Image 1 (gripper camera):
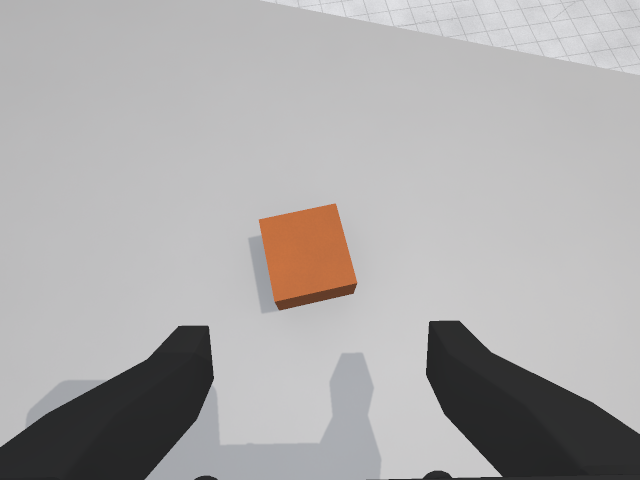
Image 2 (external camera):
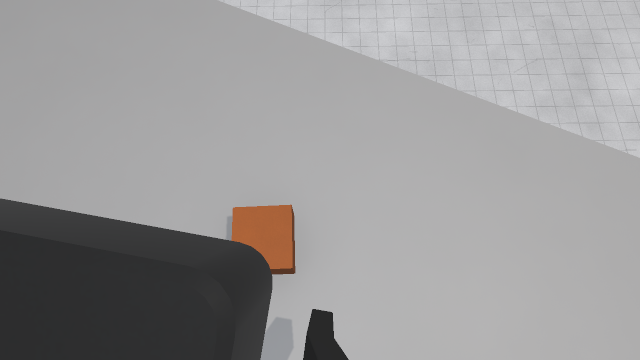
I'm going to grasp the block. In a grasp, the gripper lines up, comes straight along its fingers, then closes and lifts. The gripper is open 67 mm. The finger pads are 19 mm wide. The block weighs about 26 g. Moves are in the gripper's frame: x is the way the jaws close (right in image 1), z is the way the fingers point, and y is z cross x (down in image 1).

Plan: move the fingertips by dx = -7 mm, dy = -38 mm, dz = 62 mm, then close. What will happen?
The fingers miss it, and close on air.

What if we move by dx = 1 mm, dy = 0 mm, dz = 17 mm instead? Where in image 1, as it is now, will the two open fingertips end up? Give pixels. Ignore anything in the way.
[226, 327] and [416, 323]

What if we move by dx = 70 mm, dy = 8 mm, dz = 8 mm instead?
[427, 357] and [625, 353]

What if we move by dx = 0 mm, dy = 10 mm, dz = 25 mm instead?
[230, 341] and [408, 337]

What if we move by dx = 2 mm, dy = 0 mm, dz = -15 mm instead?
[206, 381] and [450, 376]

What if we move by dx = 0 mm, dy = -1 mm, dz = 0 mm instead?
[211, 349] and [427, 345]

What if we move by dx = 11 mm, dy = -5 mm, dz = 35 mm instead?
[262, 292] and [432, 289]
